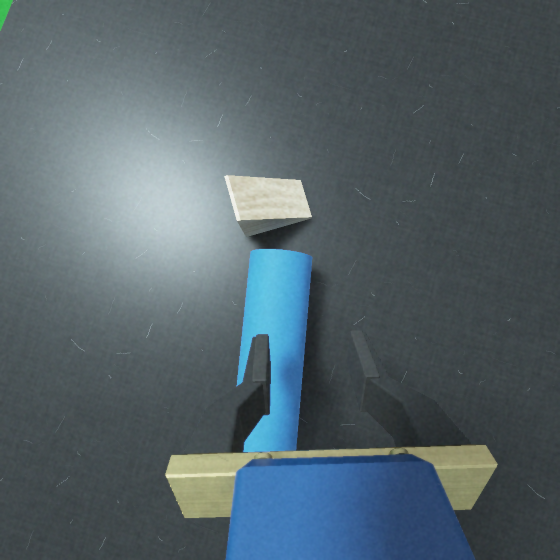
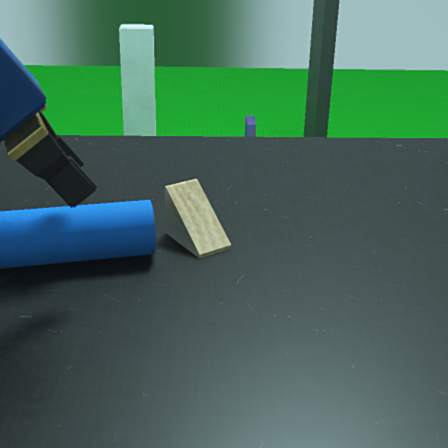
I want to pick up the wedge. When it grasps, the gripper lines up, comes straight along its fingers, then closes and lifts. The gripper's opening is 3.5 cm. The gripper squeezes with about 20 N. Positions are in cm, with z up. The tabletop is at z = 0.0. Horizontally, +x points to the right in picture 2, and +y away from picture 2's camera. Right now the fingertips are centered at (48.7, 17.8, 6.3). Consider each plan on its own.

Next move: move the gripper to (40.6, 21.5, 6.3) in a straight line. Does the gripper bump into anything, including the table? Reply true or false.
false

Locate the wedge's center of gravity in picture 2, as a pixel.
(192, 221)

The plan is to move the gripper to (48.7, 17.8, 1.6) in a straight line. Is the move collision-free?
No
